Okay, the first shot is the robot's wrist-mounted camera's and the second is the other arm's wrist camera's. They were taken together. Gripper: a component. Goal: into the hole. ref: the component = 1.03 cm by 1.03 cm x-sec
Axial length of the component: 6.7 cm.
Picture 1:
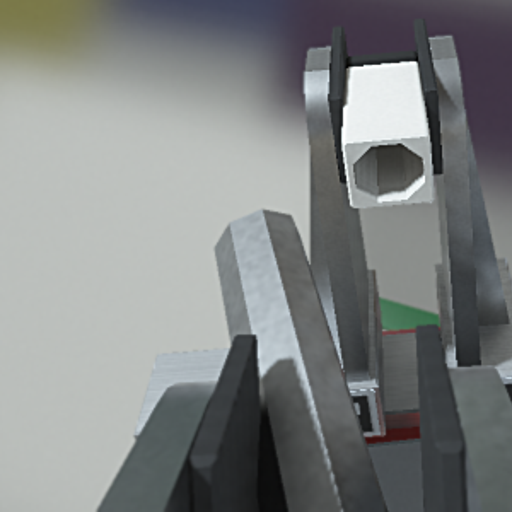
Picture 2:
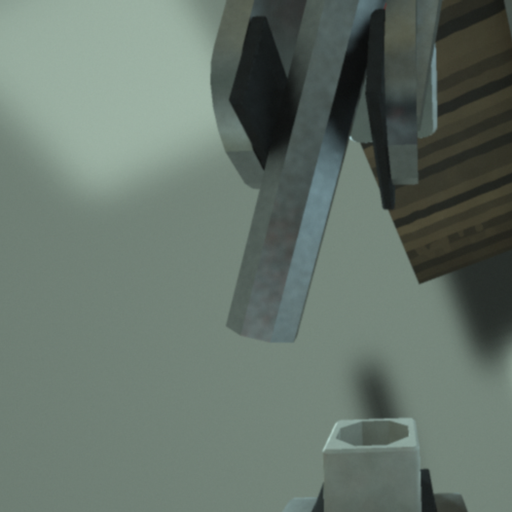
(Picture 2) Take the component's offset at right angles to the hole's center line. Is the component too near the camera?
No

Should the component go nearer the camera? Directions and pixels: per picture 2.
Yes

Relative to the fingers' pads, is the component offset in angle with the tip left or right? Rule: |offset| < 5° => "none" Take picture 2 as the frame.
Left

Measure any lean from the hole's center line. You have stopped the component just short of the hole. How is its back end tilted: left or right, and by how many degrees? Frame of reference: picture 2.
Right, 16°

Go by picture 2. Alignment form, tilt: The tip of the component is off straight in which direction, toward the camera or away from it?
The tip is off straight by 9° away from the camera.

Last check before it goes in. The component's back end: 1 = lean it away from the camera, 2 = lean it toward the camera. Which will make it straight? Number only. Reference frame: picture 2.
1

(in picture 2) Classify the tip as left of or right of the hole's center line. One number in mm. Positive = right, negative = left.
-16

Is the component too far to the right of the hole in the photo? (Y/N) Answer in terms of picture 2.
N
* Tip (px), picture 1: [258, 241]
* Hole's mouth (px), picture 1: [389, 173]
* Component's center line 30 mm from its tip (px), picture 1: [318, 486]
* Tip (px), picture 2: [263, 331]
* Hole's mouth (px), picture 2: [373, 432]
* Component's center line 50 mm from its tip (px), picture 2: [345, 10]
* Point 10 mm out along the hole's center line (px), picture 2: [371, 364]
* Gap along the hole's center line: 15 mm
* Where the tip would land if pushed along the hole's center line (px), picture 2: [265, 428]
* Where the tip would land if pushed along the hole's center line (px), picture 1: [272, 165]

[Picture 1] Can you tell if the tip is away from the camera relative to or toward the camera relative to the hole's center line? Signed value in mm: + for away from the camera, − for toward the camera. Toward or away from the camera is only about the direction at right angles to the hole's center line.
0
